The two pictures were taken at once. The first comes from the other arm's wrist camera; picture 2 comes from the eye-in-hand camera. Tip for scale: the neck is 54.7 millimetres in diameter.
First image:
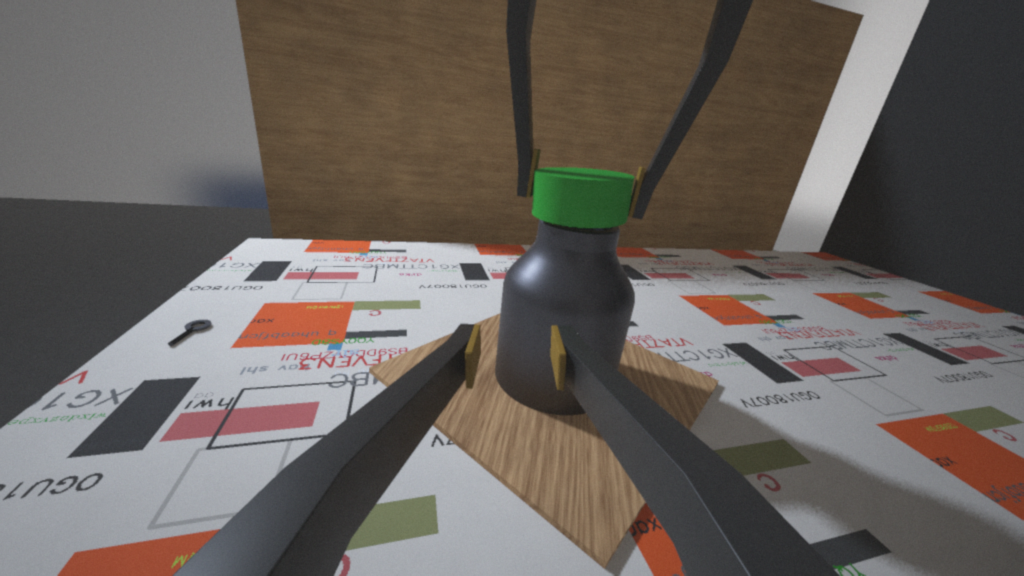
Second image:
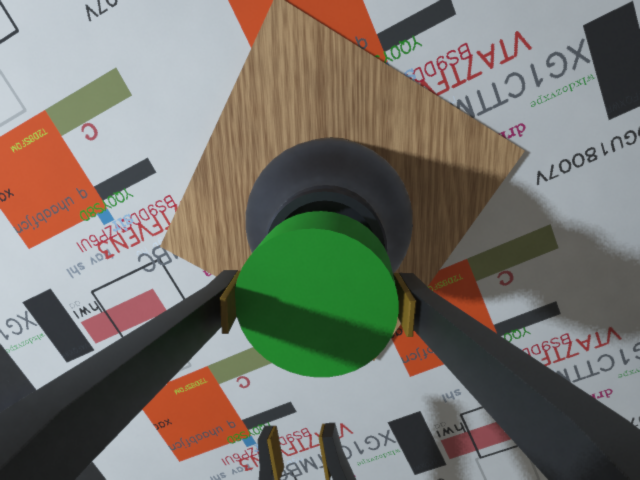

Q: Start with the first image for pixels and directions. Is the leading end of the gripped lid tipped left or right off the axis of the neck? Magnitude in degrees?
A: 3° right
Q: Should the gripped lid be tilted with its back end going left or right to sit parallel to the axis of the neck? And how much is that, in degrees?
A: 3° right
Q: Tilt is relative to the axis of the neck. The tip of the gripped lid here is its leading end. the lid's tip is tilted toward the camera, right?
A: no
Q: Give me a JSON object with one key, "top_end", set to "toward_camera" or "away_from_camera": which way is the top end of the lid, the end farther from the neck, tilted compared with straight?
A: {"top_end": "toward_camera"}
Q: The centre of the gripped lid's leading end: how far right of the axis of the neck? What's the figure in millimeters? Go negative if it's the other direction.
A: -1.1
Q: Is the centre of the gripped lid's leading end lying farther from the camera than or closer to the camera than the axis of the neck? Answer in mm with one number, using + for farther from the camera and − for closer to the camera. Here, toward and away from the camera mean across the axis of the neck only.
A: -10.8
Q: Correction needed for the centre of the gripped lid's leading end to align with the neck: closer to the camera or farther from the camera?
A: Farther
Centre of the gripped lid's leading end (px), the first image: (578, 215)
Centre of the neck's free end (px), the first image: (579, 221)
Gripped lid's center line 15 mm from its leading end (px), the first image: (581, 192)
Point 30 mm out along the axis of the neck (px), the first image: (587, 175)
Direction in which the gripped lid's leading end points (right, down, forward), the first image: [-0.05, 0.91, 0.41]
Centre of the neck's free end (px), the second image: (325, 251)
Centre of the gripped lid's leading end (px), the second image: (321, 279)
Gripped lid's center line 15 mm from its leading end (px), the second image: (318, 294)
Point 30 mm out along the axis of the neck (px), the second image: (321, 276)
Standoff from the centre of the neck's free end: 6.0 mm
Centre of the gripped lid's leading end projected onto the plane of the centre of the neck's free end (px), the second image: (322, 274)
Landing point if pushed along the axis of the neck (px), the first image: (577, 225)
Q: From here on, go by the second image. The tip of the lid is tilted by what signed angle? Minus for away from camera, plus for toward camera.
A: +2°
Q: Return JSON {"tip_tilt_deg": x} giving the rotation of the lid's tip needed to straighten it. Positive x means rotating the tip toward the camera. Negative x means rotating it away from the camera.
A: {"tip_tilt_deg": -2}
